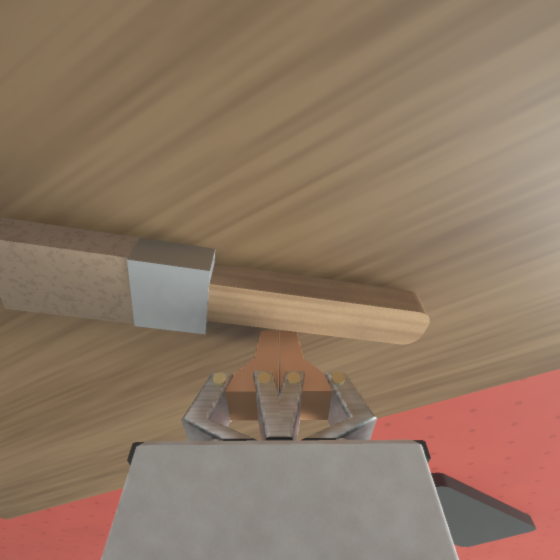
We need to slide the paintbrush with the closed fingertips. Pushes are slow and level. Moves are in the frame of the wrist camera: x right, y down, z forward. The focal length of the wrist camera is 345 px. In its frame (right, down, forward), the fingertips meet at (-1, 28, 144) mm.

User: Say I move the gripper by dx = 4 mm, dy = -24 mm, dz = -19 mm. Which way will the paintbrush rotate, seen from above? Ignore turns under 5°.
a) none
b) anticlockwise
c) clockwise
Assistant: b

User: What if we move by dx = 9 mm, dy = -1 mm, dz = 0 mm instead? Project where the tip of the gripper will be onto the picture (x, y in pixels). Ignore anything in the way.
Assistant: (300, 344)

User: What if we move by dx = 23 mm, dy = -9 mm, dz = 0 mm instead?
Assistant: (335, 325)

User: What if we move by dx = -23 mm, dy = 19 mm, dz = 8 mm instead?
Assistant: (226, 386)

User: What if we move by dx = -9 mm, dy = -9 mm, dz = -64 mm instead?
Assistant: (237, 362)
